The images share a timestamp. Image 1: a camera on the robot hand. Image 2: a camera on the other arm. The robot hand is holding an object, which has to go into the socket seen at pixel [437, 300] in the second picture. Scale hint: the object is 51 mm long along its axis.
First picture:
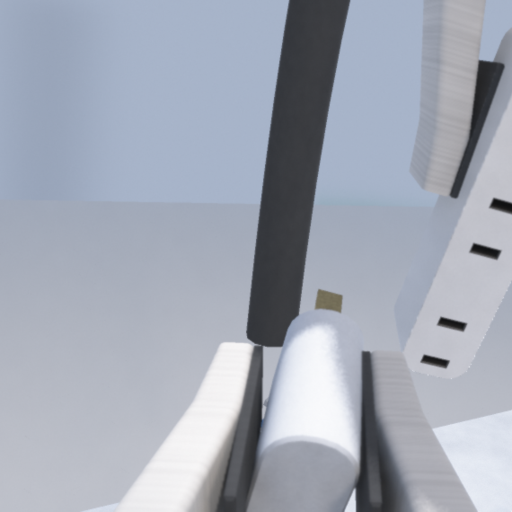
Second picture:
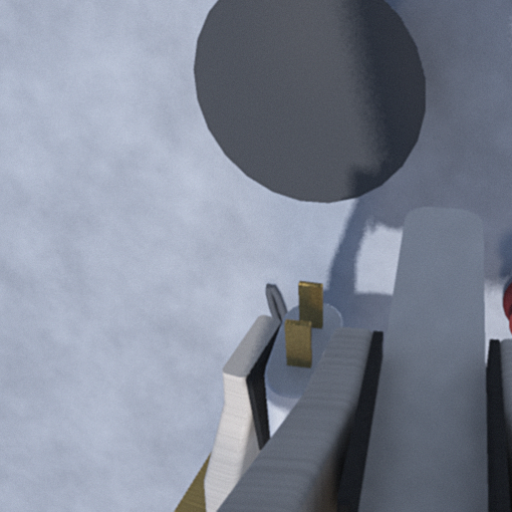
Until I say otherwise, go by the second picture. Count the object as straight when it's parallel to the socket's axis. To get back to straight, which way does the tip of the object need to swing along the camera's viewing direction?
Away from the camera
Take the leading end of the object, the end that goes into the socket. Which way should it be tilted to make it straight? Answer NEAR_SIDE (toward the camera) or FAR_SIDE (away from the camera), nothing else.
FAR_SIDE
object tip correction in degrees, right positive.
-3
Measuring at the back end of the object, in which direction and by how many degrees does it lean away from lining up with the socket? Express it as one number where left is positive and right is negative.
+3°
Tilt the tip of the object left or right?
Left
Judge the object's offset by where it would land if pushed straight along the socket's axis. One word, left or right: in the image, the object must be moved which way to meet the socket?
right
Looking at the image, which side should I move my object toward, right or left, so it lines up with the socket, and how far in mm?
Right, 34 mm
